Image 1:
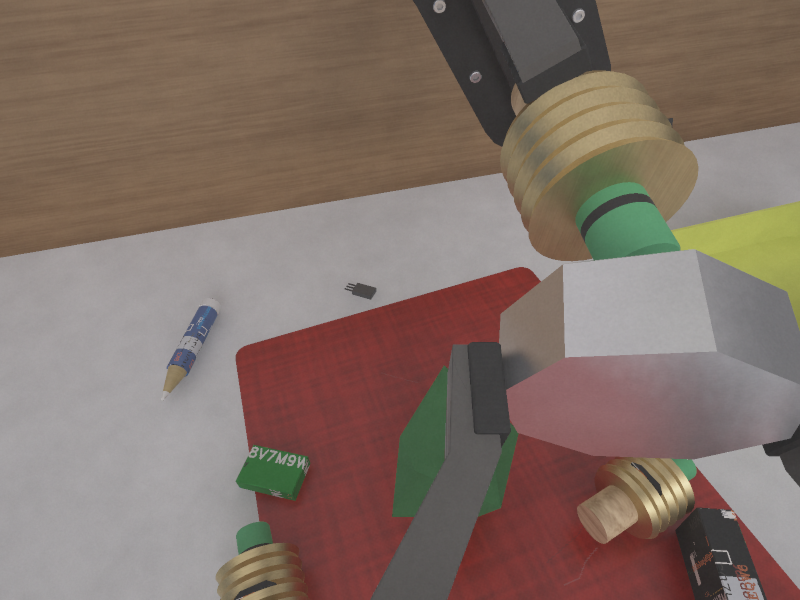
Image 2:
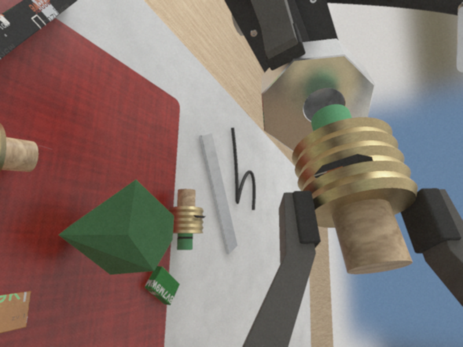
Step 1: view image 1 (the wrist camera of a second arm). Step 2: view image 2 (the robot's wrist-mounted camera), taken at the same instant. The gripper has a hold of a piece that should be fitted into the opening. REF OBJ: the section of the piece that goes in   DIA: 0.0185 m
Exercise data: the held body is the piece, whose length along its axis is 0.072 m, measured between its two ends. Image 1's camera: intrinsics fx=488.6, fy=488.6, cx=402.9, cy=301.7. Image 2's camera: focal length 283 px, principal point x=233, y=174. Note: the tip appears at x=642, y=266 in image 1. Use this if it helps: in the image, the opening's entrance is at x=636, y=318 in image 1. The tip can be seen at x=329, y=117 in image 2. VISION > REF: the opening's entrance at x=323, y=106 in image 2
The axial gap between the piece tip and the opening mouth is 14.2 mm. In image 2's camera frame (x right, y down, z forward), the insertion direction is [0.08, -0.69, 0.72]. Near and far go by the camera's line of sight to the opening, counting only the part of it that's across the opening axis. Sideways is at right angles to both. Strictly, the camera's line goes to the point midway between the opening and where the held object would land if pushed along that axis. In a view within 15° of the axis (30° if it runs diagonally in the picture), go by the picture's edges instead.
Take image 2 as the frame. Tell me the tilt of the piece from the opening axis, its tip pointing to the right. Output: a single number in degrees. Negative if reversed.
-1
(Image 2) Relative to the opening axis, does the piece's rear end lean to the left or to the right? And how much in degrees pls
1 degree right
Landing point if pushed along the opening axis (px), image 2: x=325, y=102
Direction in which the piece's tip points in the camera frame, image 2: [-0.08, -0.87, 0.50]
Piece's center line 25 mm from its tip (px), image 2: x=343, y=159
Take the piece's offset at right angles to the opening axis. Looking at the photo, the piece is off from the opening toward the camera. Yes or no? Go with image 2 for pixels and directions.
Yes
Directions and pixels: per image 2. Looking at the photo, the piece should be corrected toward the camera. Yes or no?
No
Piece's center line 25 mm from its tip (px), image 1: x=601, y=193
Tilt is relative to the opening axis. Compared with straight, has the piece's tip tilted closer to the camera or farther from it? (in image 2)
Closer to the camera.
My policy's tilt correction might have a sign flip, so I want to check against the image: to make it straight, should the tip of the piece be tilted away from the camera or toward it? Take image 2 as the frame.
The tip should be tilted away from the camera.
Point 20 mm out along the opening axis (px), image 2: x=330, y=128
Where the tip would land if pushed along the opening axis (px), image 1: x=649, y=316
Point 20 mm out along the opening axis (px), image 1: x=628, y=250
